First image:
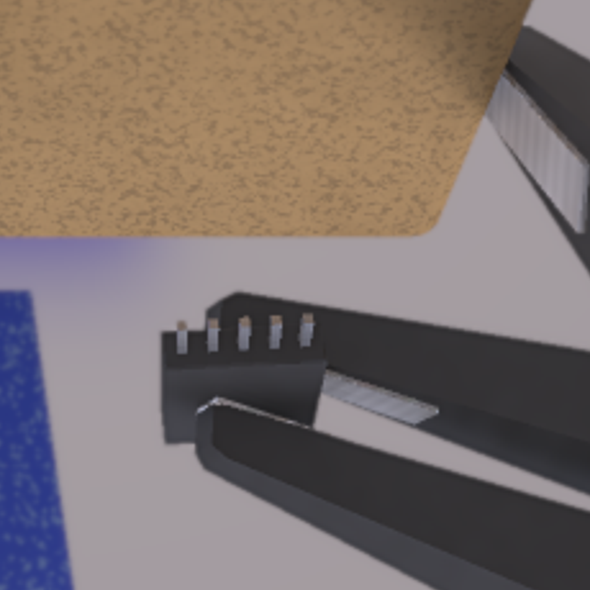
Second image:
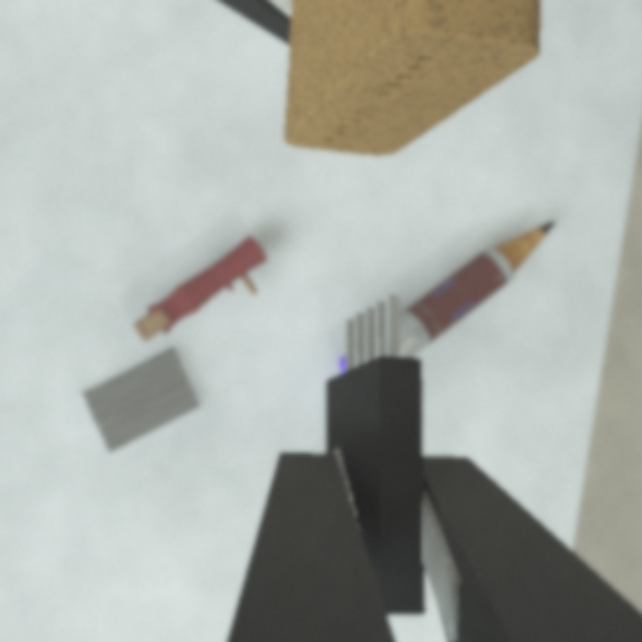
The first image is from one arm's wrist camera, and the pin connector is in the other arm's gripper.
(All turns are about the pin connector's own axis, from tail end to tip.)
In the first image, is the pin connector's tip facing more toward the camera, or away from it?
toward

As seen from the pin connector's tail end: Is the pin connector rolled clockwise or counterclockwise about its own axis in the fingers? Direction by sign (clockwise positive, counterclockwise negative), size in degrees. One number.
11.4

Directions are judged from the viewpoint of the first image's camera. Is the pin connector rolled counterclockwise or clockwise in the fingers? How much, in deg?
11.4 deg counterclockwise
